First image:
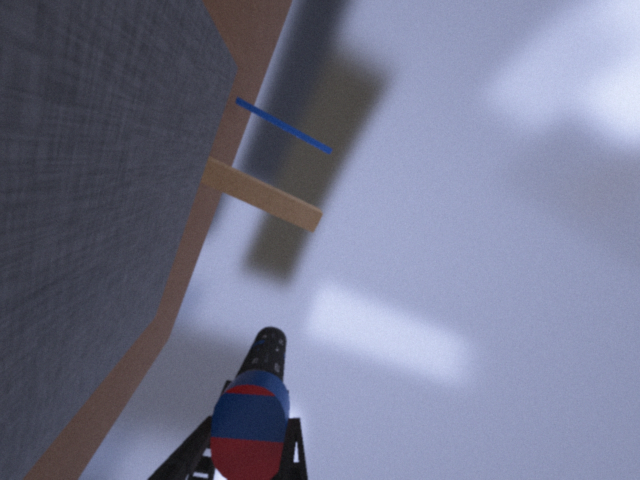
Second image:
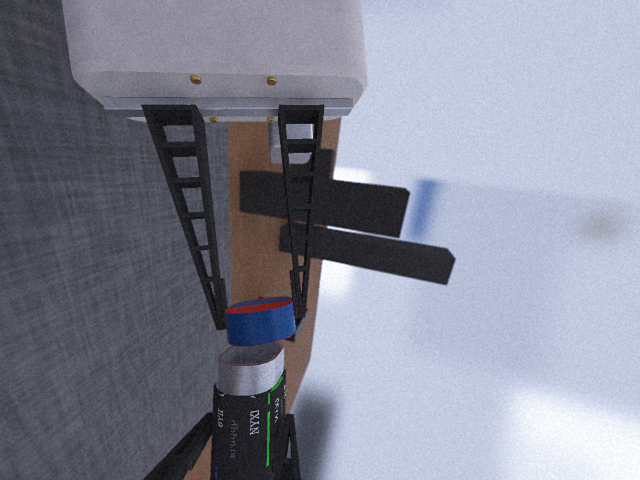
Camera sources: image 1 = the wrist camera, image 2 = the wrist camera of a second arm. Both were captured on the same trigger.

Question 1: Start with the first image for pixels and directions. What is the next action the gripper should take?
Swing the grasped workpiece's rear end 6.6° right and 2.3° towards the camera, pivoting on its leading end. Roll it 14.2° clockwise, as seen from its rear end. Move the grasped workpiece 3.7 mm left and 6.4 mm away from the camera. Then slide it straight on.
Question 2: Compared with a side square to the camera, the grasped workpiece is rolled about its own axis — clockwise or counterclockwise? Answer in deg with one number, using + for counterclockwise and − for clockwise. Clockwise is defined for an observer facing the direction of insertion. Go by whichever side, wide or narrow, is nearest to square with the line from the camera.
+21.3
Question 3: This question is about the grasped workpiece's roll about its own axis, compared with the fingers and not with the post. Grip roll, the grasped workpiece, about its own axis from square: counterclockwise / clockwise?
Clockwise
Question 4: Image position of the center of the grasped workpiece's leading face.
[256, 413]
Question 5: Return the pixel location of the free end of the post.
[249, 414]
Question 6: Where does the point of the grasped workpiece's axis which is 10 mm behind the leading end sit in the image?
[251, 426]
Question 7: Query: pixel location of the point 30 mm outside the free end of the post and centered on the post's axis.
[237, 455]
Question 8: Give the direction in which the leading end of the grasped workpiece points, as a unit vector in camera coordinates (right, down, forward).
[0.05, 0.06, 1.00]
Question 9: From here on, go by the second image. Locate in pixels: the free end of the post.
[253, 350]
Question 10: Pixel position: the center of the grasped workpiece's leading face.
[263, 331]
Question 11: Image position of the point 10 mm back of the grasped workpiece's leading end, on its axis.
[261, 313]
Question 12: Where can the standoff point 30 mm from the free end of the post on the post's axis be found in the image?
[254, 294]
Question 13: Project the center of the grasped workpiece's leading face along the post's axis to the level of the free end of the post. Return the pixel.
[263, 347]
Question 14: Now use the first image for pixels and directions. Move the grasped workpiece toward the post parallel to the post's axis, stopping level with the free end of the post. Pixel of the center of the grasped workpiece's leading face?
[258, 404]
